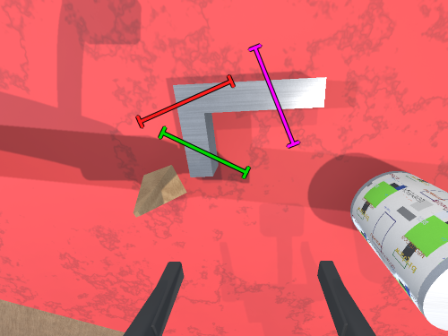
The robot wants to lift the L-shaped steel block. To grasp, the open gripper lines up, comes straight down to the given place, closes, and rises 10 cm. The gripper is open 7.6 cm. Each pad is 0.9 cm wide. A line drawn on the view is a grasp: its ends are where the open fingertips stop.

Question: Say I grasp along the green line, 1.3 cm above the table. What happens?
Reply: It swings in the fingers, since they grip too far from its center of mass.
